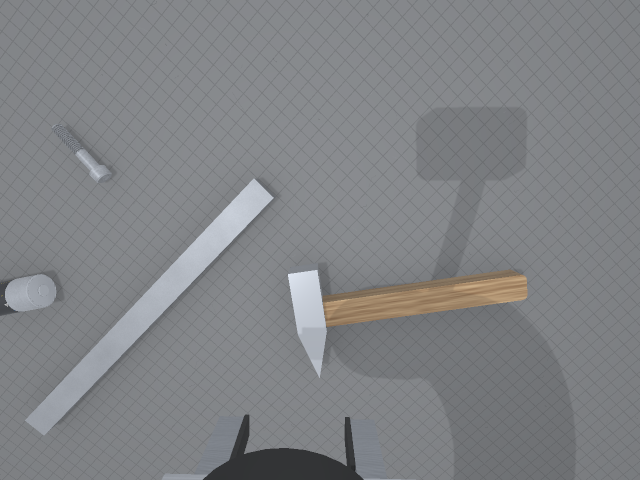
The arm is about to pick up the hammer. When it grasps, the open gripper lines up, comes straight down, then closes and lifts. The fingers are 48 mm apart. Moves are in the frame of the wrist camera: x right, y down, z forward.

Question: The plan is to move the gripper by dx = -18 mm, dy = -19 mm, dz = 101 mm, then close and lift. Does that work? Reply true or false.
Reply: false

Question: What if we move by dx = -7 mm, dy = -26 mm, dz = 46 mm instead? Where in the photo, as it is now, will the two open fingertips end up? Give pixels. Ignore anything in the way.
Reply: (254, 343) and (328, 345)

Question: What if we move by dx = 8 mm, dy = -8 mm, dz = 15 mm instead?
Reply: (270, 395) and (357, 397)
